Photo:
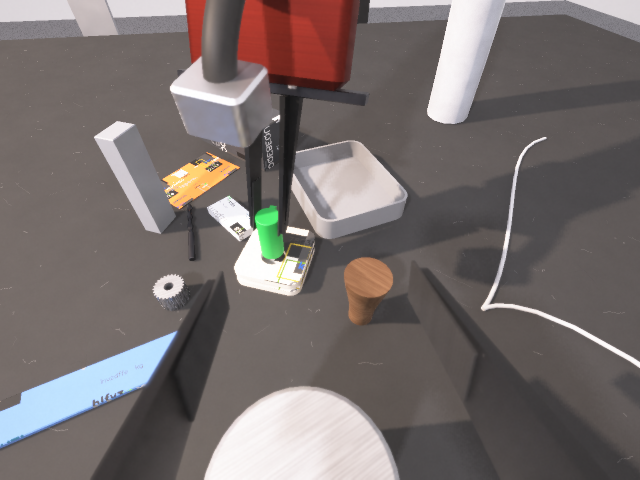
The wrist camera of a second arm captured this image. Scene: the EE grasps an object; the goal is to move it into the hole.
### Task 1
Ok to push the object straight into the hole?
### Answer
Yes. It's lined up and straight, so slide it straight in.

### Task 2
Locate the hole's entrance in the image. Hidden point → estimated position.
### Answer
(273, 254)

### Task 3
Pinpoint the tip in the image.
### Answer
(272, 250)

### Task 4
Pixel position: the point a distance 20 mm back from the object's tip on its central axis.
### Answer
(270, 233)

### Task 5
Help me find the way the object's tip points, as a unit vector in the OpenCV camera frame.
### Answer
[-0.01, 0.67, 0.74]

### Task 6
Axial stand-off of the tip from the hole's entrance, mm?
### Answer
5 mm

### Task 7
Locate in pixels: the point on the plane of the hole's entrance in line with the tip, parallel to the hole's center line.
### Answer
(273, 254)

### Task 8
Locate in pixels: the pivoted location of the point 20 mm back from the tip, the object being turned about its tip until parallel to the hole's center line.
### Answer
(270, 233)
